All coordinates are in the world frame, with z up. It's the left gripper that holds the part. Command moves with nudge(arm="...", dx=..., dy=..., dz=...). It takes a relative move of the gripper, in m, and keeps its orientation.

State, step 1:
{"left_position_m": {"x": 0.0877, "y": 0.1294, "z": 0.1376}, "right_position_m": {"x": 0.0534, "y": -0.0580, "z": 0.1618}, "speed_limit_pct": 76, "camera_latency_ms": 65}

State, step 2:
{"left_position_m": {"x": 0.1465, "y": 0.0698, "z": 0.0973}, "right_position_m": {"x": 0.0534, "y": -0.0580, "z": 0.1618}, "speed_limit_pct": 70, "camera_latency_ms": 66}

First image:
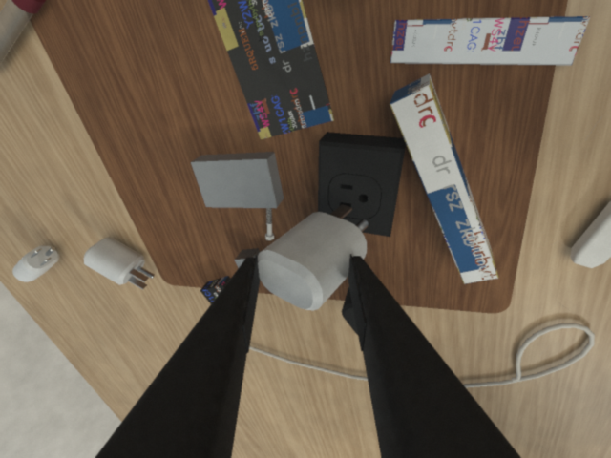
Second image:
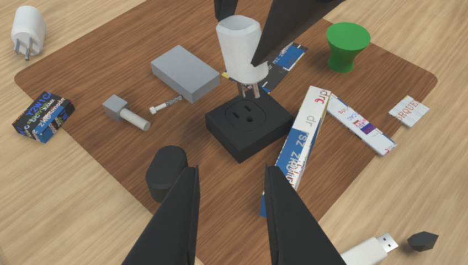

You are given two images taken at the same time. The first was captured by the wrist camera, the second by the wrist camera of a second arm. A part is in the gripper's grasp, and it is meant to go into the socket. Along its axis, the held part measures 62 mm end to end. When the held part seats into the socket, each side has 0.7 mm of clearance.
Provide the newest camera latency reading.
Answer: 66 ms

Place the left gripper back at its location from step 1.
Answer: nudge(arm="left", dx=-0.0588, dy=0.0596, dz=0.0403)

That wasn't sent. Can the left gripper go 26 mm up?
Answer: nudge(arm="left", dx=0.0000, dy=0.0000, dz=0.0260)

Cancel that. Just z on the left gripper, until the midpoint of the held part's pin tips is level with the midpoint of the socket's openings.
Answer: nudge(arm="left", dx=0.0000, dy=0.0000, dz=-0.0295)
